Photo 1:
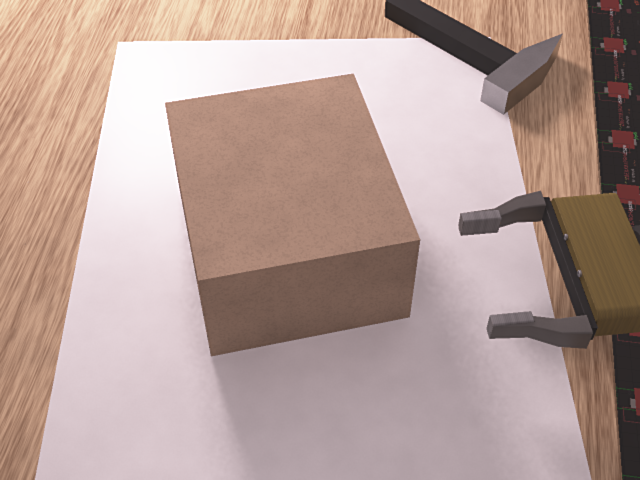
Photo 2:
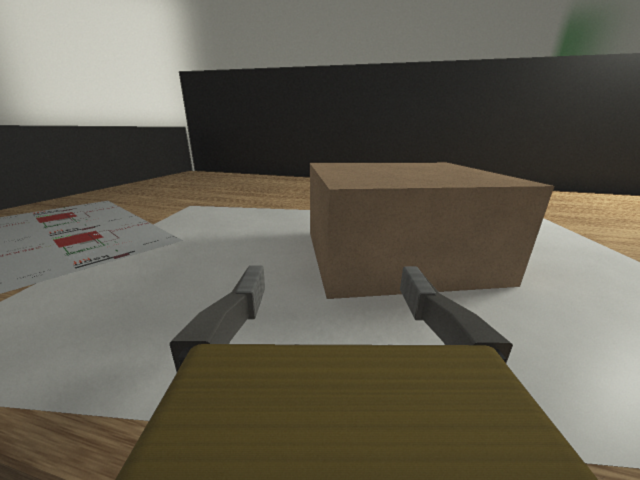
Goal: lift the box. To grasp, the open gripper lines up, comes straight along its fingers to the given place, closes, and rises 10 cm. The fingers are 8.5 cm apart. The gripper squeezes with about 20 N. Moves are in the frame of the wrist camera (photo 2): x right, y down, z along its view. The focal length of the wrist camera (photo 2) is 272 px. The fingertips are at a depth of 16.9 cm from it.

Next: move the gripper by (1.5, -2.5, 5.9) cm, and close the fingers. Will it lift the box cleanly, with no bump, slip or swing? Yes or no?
No
